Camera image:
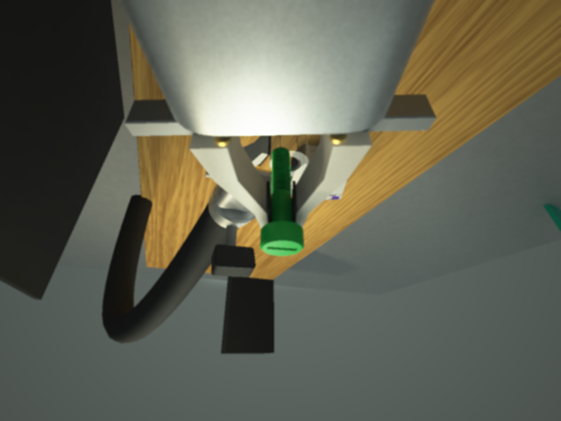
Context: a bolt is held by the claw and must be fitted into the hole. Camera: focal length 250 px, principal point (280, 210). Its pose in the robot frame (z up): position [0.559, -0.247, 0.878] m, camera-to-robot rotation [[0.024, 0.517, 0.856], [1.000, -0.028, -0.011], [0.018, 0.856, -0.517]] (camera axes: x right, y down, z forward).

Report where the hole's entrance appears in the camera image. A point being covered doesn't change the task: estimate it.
(289, 164)

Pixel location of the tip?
(280, 153)

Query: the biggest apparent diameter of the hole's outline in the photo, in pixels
19

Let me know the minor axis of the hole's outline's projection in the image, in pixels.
12

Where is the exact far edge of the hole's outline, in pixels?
(289, 170)

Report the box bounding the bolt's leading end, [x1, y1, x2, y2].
[271, 146, 289, 159]

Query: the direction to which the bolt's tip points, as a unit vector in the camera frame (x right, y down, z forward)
[-0.01, -0.86, 0.51]

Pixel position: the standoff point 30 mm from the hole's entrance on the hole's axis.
(291, 201)

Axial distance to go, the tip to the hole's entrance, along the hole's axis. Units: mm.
0.8 mm

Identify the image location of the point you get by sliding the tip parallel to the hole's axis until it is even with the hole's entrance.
(280, 152)

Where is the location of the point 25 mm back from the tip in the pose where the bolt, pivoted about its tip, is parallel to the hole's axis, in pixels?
(281, 184)

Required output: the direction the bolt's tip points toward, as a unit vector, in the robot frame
[0.00, 0.01, -1.00]

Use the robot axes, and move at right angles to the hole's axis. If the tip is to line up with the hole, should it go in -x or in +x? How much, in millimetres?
12.6 mm +x

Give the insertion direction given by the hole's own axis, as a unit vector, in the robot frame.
[-0.03, 0.01, -1.00]

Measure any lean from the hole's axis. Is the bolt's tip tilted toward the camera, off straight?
No.

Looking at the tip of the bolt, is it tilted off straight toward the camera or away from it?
Away

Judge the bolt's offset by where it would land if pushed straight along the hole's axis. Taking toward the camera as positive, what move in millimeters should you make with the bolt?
-12.7 mm

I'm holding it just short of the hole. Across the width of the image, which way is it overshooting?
To the left.

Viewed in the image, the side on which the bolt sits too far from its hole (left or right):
Left
